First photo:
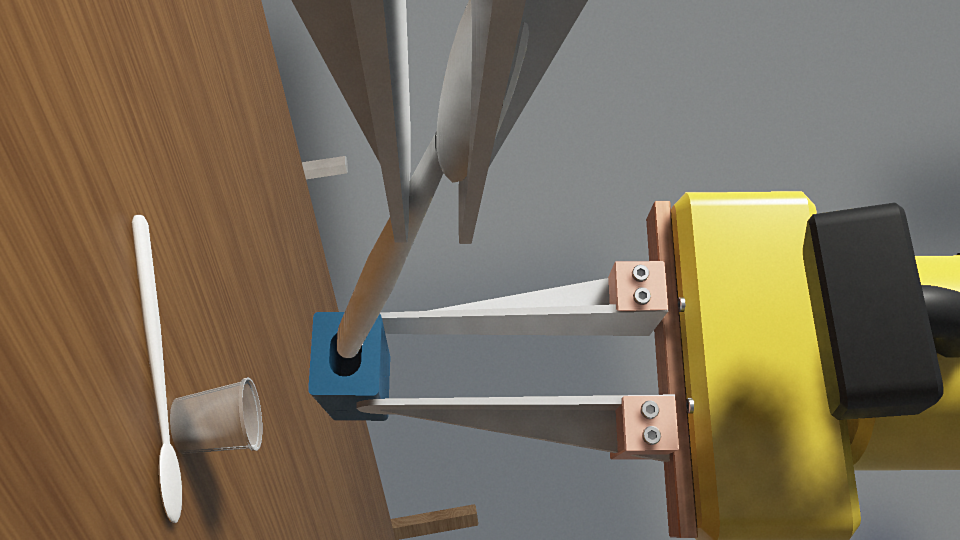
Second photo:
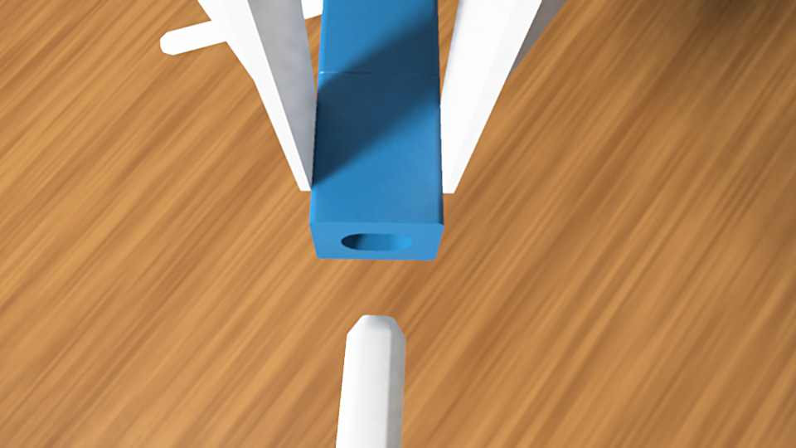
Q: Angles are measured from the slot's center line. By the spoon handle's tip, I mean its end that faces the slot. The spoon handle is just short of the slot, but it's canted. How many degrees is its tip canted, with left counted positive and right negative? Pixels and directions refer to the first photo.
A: +13°
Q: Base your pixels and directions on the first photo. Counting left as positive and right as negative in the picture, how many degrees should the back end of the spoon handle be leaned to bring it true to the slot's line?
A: 13°
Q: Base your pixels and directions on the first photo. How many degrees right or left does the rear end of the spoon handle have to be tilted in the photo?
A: 13° left.
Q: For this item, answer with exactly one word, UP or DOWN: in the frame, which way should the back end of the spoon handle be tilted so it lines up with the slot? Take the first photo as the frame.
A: DOWN
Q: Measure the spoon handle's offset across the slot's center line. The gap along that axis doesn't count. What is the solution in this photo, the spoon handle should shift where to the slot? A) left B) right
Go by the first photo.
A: A
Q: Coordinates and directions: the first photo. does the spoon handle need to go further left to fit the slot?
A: yes
